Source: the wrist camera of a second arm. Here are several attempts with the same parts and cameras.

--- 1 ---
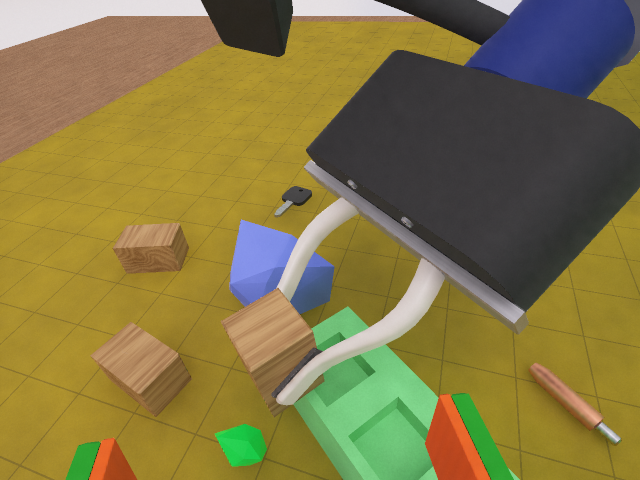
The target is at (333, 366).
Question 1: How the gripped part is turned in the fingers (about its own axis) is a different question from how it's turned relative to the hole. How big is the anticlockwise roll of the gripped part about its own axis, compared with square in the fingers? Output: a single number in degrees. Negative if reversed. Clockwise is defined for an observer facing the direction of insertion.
0
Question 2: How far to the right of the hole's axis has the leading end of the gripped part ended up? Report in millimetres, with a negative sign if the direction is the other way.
-25
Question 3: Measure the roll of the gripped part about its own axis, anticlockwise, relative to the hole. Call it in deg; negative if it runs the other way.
-1

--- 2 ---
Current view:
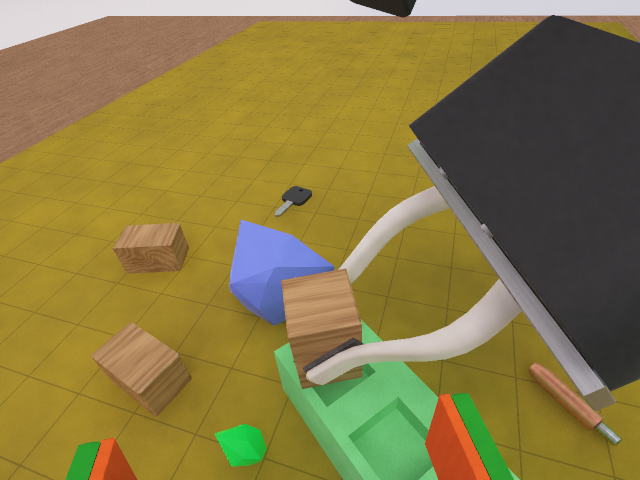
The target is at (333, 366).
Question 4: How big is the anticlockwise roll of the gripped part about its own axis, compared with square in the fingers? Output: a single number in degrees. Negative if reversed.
0
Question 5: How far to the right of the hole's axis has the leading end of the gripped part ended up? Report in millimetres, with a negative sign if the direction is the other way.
-3
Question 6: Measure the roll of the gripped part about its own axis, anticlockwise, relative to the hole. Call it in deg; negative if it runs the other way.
-26

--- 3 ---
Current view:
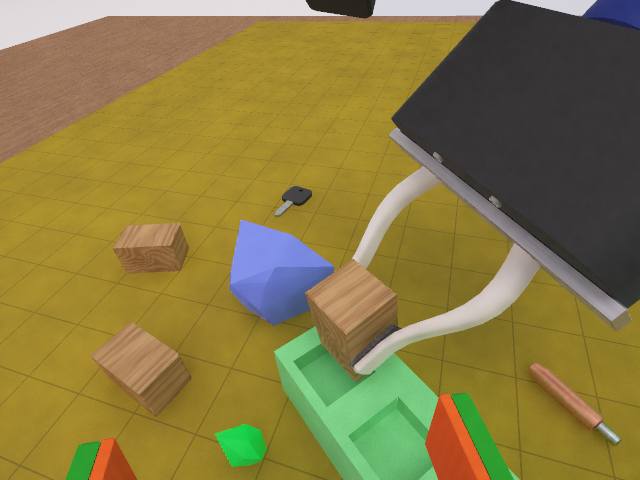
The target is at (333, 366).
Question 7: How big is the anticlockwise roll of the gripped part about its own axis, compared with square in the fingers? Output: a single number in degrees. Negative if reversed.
+15
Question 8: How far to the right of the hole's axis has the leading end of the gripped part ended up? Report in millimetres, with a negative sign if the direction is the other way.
+13
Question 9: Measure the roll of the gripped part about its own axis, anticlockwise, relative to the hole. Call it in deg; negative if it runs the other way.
+2

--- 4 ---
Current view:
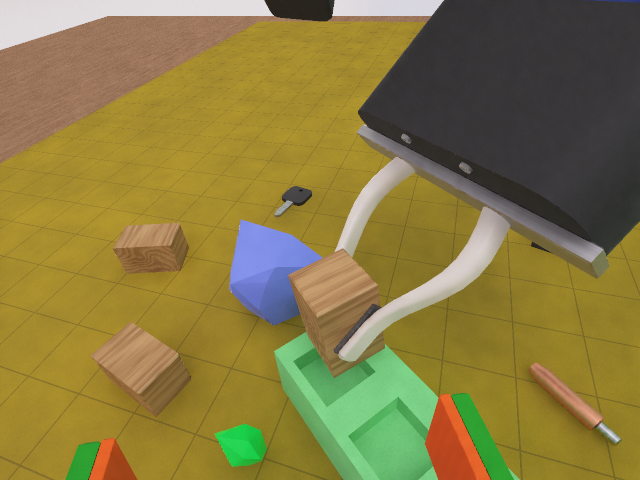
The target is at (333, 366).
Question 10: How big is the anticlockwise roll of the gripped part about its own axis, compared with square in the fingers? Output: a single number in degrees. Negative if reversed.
0
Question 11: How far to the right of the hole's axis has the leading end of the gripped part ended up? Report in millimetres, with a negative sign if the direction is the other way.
+6
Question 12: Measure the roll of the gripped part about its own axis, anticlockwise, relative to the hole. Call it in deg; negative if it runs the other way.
-7

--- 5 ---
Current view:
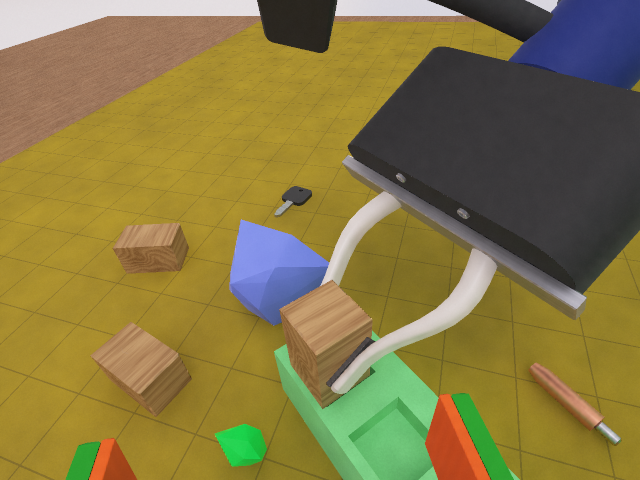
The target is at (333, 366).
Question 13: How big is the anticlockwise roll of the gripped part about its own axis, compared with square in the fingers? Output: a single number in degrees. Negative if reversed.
0
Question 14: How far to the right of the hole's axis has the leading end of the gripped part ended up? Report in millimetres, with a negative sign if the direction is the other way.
-2
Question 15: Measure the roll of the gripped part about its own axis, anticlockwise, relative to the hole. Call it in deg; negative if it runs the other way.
0

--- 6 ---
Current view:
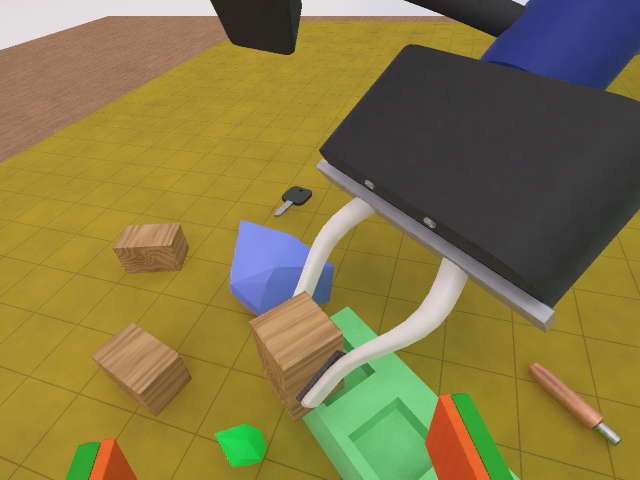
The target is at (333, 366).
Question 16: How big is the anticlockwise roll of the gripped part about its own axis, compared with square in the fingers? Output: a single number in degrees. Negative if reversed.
0
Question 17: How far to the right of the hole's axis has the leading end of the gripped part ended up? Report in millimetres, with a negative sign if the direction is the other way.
-16
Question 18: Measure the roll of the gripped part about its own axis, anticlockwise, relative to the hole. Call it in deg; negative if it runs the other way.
0

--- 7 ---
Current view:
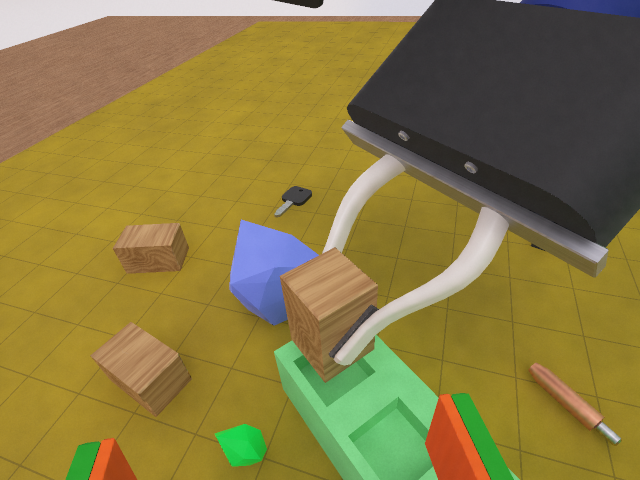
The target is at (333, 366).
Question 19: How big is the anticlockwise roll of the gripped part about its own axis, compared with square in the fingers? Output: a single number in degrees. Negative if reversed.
0
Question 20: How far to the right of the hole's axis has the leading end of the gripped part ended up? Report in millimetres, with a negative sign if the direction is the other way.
0
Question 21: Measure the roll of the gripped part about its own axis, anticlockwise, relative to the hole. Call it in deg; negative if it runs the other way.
0

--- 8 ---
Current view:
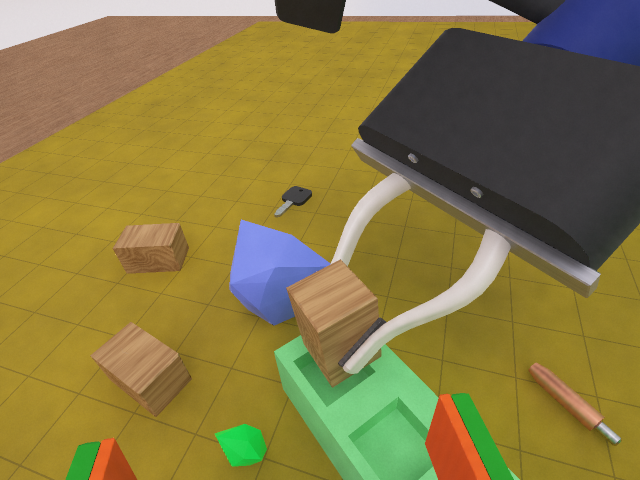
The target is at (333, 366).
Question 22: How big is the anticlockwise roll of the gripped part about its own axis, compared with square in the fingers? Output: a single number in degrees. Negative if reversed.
-5
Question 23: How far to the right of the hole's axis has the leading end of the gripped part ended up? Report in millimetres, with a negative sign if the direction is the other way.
+4
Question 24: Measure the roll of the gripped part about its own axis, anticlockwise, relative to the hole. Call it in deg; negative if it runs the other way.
-5
